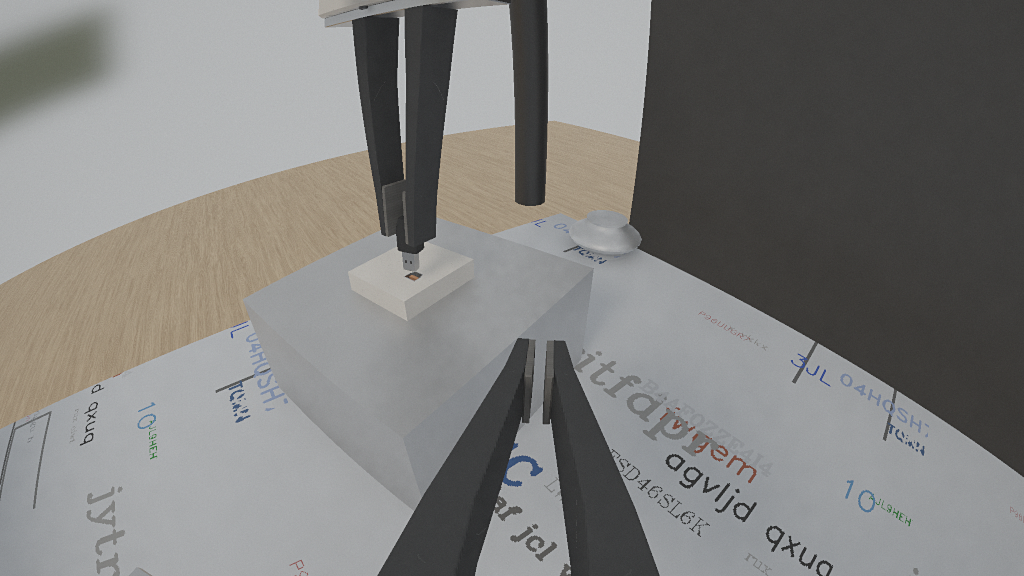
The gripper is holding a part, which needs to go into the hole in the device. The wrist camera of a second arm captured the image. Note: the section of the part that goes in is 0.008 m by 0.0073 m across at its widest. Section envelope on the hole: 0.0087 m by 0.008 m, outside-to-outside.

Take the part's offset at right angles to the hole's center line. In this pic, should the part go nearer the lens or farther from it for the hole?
Farther

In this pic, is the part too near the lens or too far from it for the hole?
Too near

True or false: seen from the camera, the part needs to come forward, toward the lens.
False
